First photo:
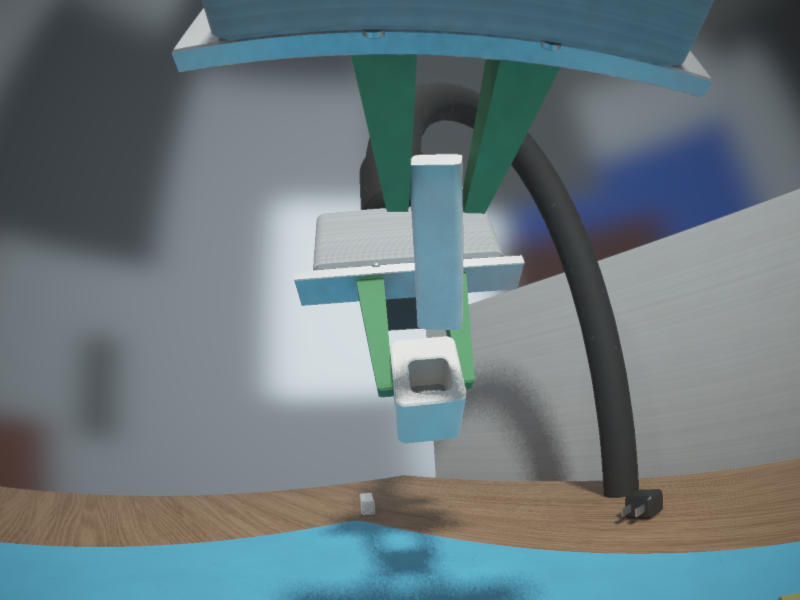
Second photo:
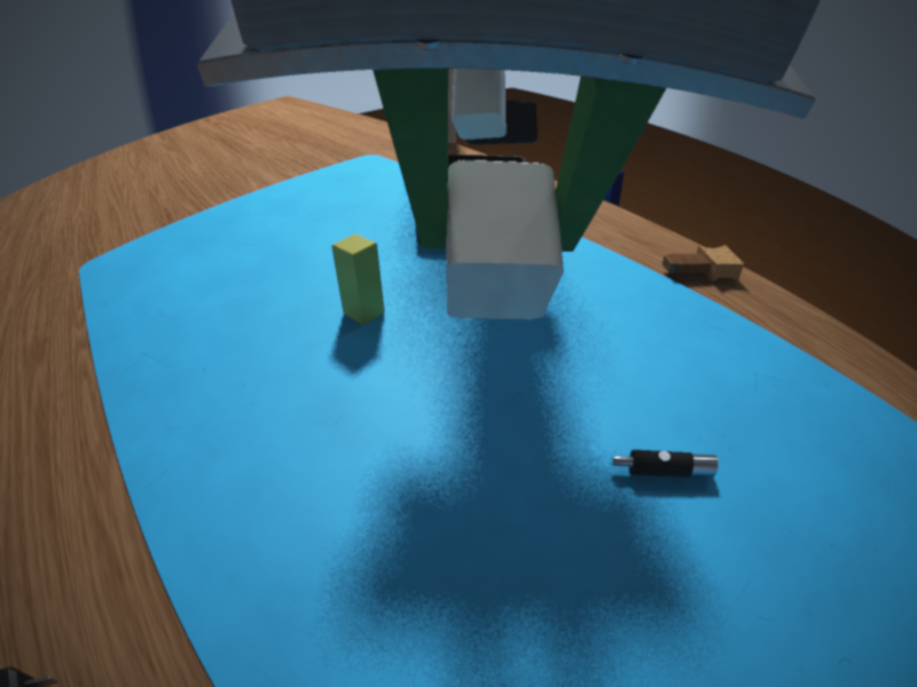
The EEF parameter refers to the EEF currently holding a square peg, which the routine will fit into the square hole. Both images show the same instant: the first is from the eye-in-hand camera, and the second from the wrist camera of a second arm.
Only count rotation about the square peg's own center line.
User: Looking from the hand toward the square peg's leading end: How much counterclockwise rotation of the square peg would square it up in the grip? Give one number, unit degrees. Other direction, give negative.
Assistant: 10
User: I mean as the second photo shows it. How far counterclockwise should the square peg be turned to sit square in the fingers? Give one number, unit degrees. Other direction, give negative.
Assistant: -10
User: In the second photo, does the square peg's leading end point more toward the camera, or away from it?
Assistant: toward
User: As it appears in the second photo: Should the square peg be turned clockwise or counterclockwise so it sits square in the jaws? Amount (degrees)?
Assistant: 10° clockwise
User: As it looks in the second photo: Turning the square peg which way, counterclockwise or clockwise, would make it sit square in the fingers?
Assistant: clockwise
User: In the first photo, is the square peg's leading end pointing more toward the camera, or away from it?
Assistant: away
